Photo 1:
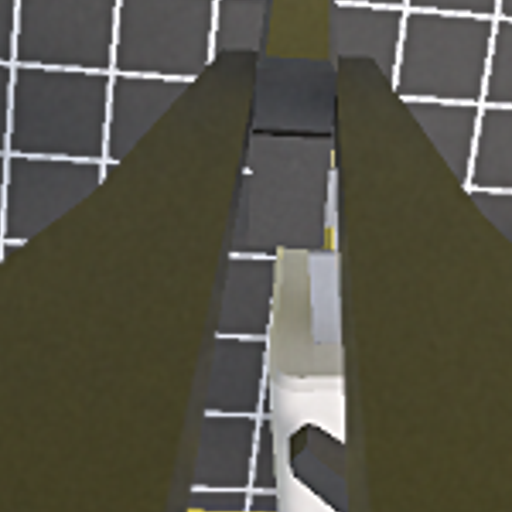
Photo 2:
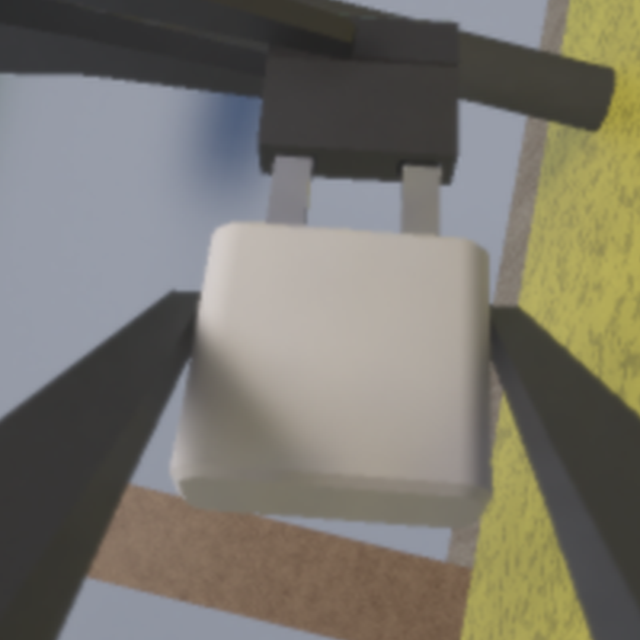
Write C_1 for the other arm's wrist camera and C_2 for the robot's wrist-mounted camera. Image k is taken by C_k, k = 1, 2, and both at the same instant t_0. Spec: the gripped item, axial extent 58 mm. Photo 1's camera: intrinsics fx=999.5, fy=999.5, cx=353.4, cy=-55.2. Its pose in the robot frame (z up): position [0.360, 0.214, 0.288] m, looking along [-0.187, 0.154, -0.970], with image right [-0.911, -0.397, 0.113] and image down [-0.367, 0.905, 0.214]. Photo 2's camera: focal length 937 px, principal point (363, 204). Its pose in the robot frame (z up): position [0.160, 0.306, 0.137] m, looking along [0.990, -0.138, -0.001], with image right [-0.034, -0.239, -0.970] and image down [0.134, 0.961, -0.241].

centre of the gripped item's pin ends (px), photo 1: (322, 195)
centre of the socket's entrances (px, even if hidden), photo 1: (289, 176)
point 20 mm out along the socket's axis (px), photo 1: (283, 276)
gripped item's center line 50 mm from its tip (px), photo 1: (333, 430)
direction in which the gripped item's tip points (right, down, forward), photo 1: [-0.03, -0.94, -0.35]
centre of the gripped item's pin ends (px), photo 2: (357, 166)
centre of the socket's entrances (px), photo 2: (356, 165)
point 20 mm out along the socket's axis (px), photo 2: (351, 267)
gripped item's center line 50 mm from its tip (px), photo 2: (334, 449)
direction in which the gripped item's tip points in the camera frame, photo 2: [0.06, -0.83, 0.56]
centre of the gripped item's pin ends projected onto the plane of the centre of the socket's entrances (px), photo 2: (358, 149)
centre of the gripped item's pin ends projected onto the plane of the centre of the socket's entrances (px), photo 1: (323, 177)

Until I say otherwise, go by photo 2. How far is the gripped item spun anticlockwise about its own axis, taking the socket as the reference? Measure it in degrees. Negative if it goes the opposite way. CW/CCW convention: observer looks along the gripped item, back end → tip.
0

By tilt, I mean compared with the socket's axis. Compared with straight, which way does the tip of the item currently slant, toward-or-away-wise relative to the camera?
Away from the camera

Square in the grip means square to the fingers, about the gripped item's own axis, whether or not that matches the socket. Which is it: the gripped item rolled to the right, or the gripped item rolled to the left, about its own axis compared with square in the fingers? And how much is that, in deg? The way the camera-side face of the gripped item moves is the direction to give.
0°

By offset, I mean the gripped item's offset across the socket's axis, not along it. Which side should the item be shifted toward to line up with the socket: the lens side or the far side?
the far side

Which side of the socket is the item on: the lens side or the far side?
the lens side

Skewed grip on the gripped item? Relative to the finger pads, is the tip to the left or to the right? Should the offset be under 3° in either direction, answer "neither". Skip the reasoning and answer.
neither

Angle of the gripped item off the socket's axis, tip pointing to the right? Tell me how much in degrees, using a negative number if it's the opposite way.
1

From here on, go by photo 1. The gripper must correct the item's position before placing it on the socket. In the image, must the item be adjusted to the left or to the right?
To the left

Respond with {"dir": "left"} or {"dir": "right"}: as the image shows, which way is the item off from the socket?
{"dir": "right"}
